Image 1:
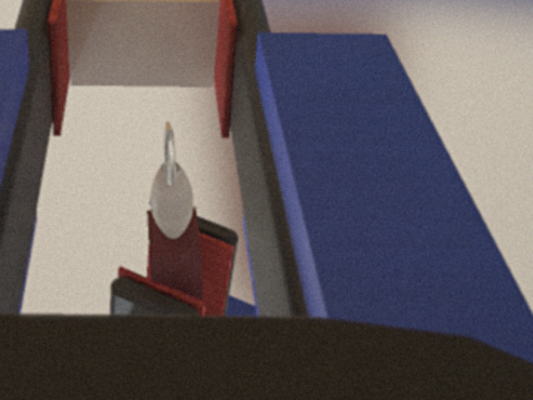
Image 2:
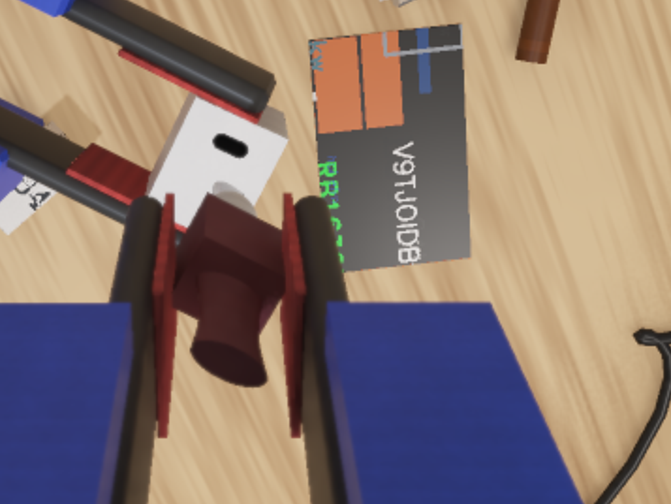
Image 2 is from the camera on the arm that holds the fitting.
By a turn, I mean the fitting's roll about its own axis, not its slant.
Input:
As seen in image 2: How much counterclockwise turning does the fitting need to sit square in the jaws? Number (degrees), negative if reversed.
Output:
28
